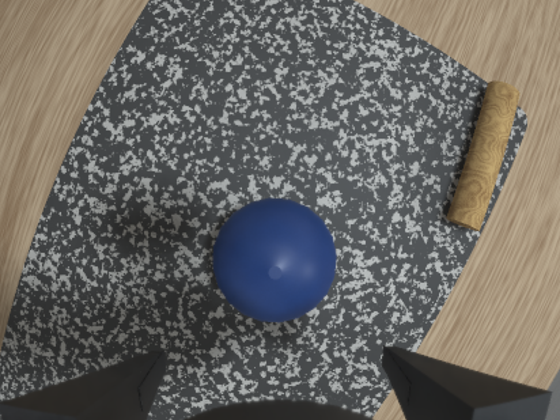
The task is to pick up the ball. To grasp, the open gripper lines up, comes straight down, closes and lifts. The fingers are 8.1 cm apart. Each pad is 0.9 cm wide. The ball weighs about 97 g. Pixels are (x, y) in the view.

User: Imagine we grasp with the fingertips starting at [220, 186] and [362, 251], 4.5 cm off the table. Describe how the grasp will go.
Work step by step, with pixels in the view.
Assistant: Way in: clear.
The fingers overlap it by 1.6 cm from their tips.
They meet a corner or a slope.
That's too steep for friction to hold.
Answer: It slips out as the fingers close.
